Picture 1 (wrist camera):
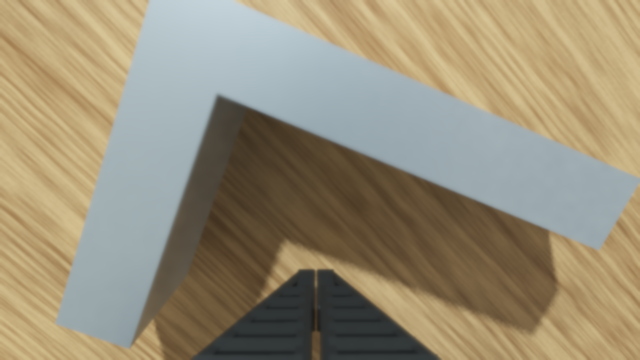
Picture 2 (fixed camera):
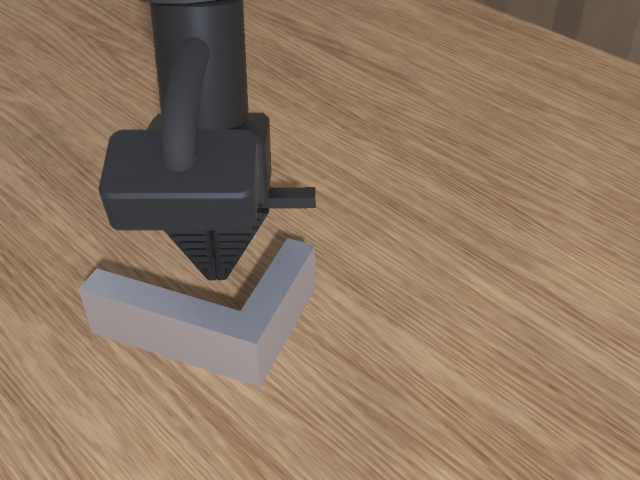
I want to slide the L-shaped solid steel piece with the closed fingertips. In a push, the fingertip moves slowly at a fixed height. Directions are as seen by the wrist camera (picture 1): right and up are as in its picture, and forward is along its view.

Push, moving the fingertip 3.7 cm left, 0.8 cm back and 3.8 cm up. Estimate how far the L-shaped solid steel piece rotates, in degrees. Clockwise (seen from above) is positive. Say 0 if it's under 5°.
33
